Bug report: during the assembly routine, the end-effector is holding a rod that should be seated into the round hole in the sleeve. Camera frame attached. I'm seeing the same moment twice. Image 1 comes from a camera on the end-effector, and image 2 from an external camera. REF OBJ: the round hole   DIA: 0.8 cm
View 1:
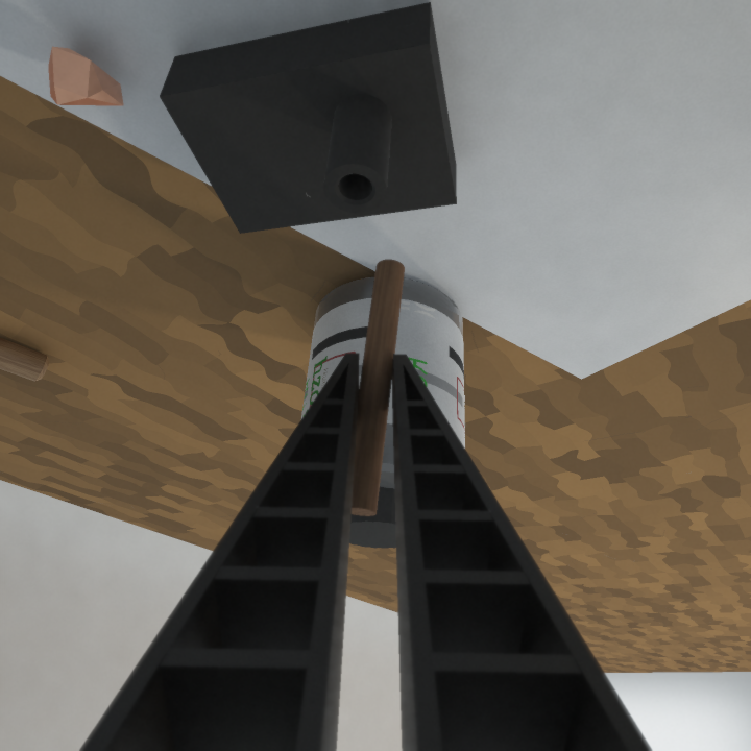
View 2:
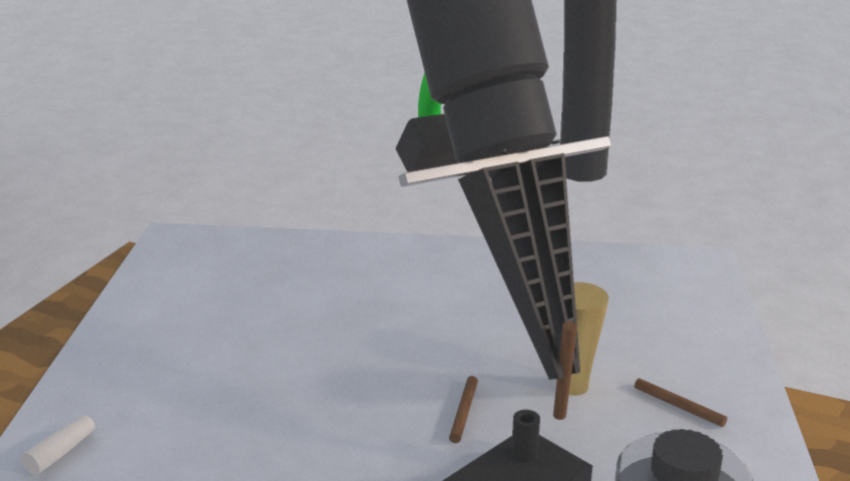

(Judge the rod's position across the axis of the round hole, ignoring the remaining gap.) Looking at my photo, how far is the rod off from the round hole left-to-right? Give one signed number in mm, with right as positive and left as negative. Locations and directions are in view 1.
+10.2 mm

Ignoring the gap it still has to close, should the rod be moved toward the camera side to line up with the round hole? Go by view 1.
Yes

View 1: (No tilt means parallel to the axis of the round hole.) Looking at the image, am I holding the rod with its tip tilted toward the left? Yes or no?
No

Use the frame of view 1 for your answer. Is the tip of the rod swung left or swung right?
It's swung right.

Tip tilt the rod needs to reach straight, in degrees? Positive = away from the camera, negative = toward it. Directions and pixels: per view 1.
+7°

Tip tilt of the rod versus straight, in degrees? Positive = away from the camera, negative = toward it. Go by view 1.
-7°

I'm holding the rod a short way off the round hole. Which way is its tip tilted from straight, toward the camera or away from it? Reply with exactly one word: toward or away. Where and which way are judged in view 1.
toward
